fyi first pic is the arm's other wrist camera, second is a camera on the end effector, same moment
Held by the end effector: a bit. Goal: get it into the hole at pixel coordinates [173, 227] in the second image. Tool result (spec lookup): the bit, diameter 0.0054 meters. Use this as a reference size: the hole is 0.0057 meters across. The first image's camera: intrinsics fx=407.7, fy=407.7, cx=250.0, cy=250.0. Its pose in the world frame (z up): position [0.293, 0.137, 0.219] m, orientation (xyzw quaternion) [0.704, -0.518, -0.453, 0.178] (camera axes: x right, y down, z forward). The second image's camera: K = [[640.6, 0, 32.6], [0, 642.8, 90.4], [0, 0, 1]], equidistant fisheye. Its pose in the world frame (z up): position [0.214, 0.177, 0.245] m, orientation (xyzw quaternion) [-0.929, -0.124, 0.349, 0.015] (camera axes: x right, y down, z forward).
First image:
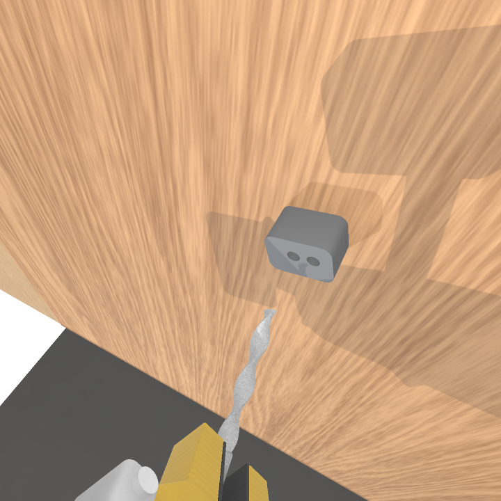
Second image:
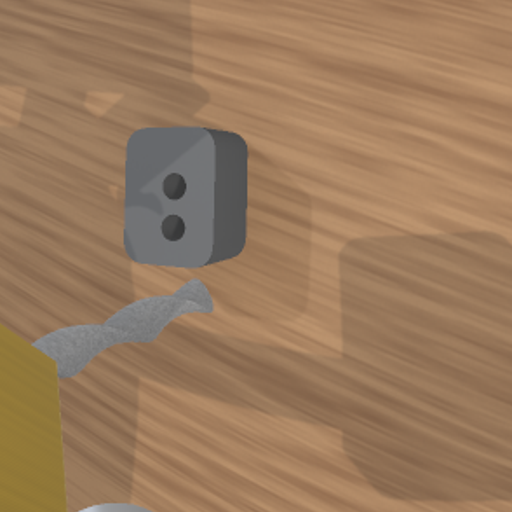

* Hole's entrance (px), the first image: (313, 261)
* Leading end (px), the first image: (270, 311)
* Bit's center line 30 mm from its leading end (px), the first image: (236, 412)
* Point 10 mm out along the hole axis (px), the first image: (303, 280)
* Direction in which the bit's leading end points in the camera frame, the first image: [0.32, -0.82, 0.47]
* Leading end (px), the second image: (202, 295)
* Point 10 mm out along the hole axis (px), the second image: (149, 231)
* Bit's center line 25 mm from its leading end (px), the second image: (74, 349)
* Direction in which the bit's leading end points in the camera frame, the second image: [0.74, 0.00, 0.67]
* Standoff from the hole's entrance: 4.17 cm
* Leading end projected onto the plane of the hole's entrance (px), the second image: (292, 260)
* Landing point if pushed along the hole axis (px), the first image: (320, 216)

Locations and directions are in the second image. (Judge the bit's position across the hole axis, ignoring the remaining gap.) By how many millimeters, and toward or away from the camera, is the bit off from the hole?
24.4 mm toward the camera.

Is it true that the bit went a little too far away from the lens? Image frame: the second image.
No

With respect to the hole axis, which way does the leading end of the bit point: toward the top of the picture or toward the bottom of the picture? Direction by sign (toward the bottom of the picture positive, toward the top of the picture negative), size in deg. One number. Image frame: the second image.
-4

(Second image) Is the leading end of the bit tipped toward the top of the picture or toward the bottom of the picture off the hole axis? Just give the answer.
Up

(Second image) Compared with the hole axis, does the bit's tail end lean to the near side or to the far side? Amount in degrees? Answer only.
Far side, 9°

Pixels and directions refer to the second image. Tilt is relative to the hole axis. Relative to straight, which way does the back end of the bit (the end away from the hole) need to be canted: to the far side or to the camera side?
Camera side

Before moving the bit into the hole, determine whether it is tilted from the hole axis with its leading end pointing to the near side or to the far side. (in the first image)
Near side

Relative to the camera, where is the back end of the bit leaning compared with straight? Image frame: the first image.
Away from the camera
